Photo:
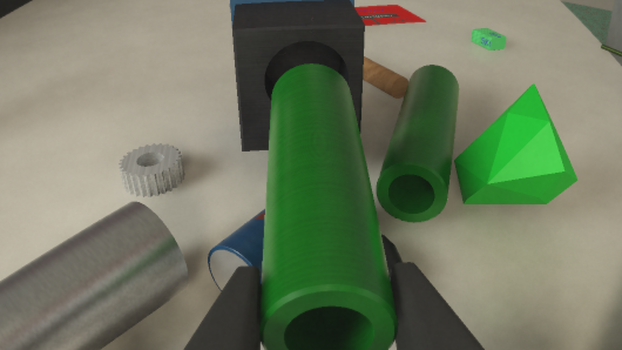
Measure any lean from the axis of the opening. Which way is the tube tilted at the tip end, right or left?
Right
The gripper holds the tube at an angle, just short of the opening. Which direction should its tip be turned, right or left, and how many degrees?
Left, 3 degrees
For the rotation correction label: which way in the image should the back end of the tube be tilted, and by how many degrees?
Right, 3°
